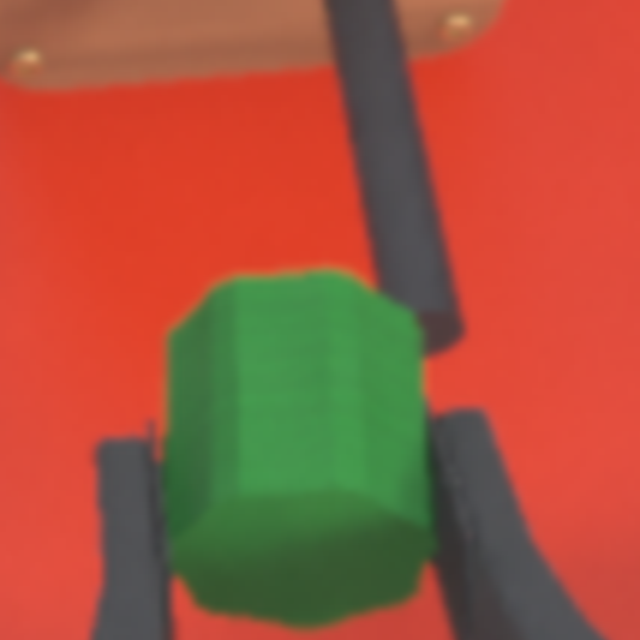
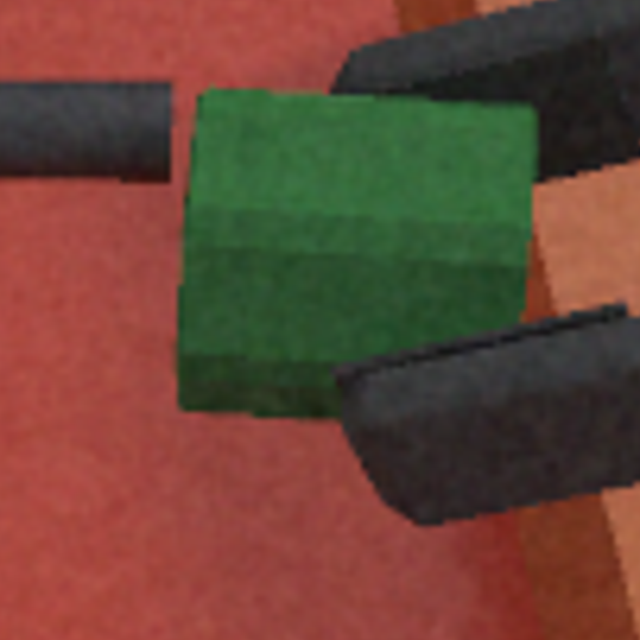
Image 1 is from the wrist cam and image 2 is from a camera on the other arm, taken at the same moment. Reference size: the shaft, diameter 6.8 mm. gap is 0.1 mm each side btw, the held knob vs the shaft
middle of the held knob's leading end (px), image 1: [292, 344]
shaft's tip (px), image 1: [425, 335]
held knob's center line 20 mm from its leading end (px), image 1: [299, 552]
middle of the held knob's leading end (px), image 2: [190, 246]
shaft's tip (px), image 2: [171, 131]
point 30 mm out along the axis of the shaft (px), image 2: [629, 134]
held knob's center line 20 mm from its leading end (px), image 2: [507, 267]
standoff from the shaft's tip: 1.1 mm
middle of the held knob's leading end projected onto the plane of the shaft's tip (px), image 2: [172, 246]
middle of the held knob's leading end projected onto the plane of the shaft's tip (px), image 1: [290, 333]
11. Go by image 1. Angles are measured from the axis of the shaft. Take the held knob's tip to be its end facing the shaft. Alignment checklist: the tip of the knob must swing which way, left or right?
left
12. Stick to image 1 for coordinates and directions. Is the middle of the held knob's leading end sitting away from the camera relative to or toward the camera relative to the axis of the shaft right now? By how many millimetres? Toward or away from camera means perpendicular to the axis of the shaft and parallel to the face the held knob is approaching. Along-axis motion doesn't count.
toward, 3.5 mm
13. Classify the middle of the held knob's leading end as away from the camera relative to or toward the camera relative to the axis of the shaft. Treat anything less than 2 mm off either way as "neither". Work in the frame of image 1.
toward
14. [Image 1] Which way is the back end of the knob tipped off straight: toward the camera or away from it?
The back end is tipped toward the camera.
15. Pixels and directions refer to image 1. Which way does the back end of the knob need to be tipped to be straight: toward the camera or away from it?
The back end needs to be tipped away from the camera.
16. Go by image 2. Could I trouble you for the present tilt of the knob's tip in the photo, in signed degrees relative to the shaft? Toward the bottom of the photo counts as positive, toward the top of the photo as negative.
-3°
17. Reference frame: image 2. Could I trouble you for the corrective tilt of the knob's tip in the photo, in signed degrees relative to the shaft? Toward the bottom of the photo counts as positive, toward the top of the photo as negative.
+3°
